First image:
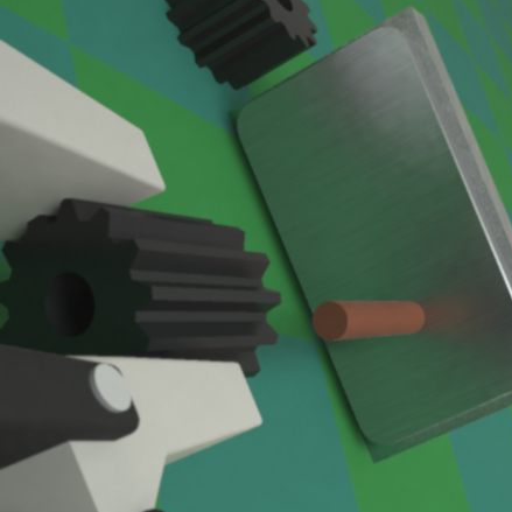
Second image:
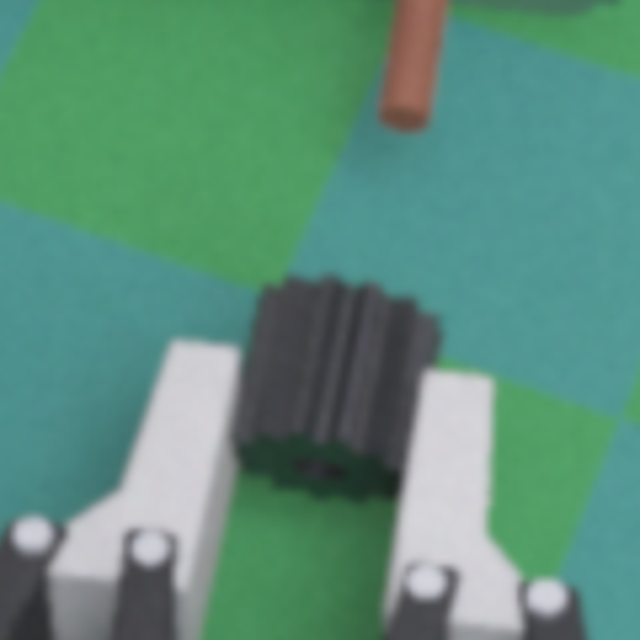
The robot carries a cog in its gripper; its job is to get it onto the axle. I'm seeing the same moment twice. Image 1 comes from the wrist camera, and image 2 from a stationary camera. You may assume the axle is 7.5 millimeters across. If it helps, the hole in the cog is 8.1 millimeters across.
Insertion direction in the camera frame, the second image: [0.13, -0.85, 0.52]
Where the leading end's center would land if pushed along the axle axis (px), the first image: [323, 306]
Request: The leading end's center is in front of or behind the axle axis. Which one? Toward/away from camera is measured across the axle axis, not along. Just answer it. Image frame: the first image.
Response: Behind
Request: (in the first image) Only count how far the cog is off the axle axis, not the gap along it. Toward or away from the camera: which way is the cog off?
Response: Away from the camera
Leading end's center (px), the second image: [351, 313]
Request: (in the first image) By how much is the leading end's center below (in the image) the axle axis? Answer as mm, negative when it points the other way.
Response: -2.8
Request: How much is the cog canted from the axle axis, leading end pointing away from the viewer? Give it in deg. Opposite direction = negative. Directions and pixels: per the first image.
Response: -4
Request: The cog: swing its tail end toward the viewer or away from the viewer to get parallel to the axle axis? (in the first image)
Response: Toward
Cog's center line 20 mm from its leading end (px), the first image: [89, 305]
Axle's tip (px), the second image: [403, 119]
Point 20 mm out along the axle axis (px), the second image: [383, 245]
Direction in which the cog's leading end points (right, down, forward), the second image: [0.18, -0.87, 0.47]
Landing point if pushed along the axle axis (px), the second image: [382, 117]
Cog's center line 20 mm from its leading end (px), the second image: [323, 449]
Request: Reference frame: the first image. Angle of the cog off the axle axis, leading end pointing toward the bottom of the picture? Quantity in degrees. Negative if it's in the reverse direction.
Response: 1
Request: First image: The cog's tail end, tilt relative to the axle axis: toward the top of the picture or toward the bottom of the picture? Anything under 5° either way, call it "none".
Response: none
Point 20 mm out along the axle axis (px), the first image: [262, 323]
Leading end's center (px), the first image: [209, 307]
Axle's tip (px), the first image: [330, 320]
